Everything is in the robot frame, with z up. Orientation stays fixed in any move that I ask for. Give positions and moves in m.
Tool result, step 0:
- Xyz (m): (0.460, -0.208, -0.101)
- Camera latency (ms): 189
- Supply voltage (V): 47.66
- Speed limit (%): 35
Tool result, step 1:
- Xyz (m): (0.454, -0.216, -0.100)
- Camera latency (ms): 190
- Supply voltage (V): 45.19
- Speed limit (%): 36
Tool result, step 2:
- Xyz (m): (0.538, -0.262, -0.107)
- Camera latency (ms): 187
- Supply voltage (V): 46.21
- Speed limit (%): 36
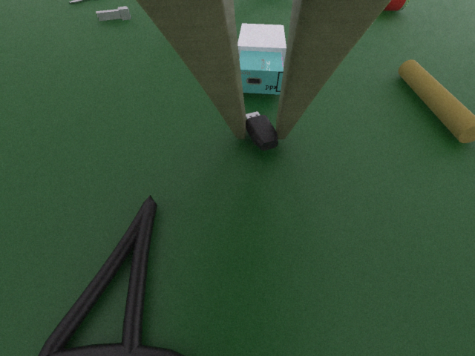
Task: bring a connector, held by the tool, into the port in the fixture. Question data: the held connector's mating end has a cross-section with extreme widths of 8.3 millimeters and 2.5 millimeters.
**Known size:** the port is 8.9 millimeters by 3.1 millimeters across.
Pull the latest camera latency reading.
187 ms
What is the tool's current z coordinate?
-0.107 m
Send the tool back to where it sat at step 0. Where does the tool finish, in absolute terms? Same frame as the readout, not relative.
(0.460, -0.208, -0.101)
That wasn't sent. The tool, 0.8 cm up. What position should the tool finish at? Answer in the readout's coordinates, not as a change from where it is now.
(0.538, -0.262, -0.099)
